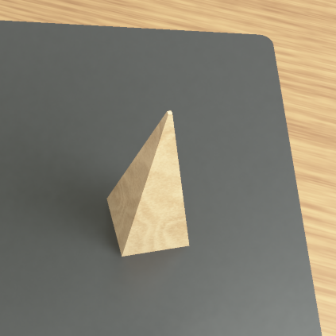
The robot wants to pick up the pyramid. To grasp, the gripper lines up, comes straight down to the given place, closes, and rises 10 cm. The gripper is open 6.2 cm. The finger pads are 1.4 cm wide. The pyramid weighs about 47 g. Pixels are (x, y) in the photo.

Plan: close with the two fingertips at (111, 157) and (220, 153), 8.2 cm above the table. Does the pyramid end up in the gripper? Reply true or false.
true
